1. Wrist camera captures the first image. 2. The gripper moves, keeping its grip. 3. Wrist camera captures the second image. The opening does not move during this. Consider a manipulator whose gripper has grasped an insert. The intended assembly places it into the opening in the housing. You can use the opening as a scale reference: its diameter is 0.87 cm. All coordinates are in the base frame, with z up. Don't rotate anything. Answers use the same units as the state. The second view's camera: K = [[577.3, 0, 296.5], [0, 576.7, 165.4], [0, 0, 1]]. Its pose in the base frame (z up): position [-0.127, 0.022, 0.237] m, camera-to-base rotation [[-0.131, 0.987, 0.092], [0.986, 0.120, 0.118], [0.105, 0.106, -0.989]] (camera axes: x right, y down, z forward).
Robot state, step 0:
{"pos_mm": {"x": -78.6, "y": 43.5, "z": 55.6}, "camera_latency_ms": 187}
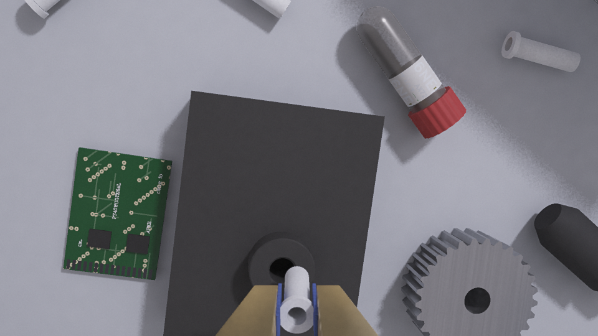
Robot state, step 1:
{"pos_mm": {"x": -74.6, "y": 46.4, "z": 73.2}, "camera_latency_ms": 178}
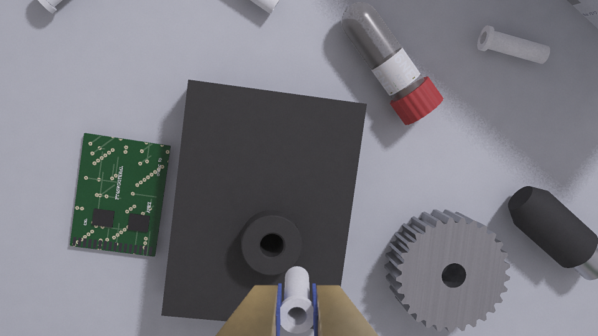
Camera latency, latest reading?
178 ms

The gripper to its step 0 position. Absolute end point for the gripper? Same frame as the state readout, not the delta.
{"x": -78.6, "y": 43.5, "z": 55.6}
